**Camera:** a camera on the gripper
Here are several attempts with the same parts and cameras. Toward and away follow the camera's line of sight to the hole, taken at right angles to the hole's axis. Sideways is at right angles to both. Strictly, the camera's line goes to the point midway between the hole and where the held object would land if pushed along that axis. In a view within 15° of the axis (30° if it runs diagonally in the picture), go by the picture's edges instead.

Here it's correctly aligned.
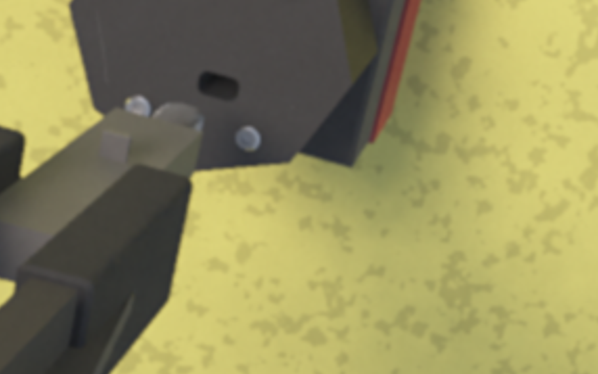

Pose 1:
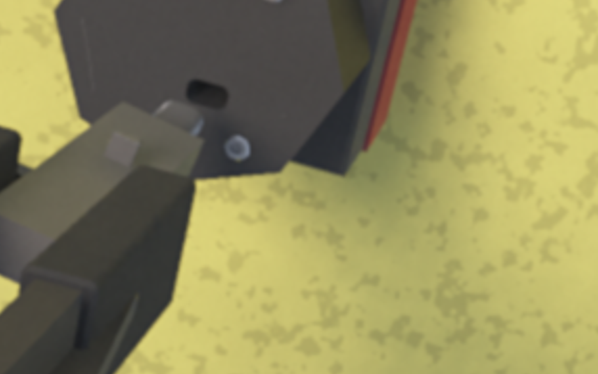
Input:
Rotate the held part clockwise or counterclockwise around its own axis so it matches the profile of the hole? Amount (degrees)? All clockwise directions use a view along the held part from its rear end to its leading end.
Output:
Counterclockwise, 11 degrees

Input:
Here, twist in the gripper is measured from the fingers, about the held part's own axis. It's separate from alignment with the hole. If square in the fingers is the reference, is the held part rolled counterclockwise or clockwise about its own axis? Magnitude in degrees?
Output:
Clockwise, 11 degrees

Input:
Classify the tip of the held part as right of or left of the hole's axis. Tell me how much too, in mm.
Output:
Right, 0.2 mm

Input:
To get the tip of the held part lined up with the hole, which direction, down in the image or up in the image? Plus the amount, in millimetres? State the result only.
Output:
0.0 mm
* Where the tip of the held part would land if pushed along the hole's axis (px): [208, 94]

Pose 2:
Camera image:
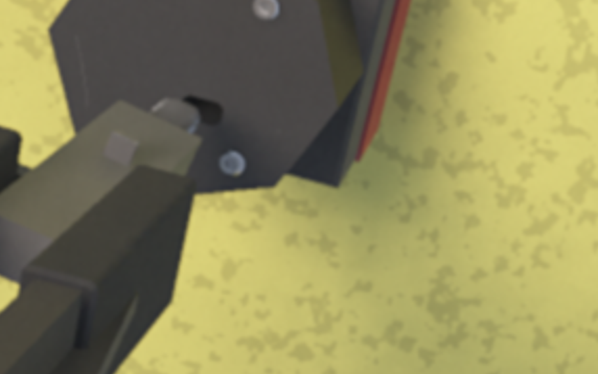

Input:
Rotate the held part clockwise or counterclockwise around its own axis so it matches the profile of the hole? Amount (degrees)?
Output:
Counterclockwise, 11 degrees

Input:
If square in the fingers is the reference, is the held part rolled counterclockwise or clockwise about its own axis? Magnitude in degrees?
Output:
Clockwise, 11 degrees

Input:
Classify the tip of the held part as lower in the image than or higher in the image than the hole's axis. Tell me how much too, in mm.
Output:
Higher, 2.1 mm

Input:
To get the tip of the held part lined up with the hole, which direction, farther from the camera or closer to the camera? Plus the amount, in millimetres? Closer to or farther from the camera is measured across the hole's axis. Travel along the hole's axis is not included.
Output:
Farther, 3.4 mm
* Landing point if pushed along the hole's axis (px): [205, 90]

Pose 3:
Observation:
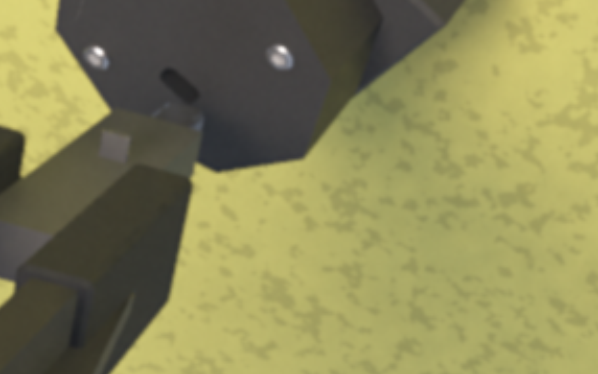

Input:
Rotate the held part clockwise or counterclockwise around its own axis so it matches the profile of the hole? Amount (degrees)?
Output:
Clockwise, 32 degrees

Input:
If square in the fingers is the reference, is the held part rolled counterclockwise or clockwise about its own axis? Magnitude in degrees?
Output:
0 degrees

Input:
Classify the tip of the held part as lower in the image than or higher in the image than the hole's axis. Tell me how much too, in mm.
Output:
Lower, 4.2 mm
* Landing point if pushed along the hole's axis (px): [197, 103]

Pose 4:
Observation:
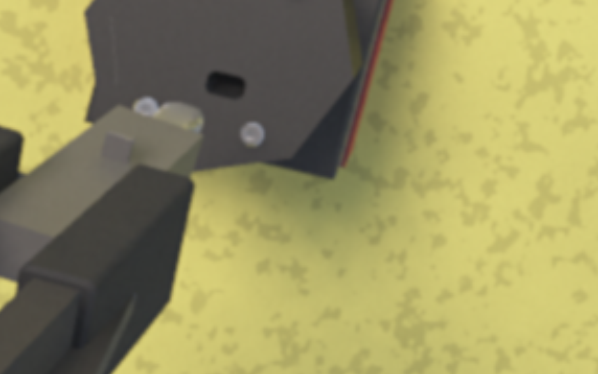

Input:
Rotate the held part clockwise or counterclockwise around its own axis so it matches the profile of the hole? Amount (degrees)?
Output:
Counterclockwise, 4 degrees

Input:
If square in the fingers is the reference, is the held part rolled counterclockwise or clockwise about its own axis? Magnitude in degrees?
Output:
Clockwise, 4 degrees

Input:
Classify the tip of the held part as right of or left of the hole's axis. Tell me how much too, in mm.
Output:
0.0 mm

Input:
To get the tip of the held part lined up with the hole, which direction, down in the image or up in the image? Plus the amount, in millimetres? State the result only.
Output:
Down, 0.1 mm
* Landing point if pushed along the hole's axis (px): [225, 84]
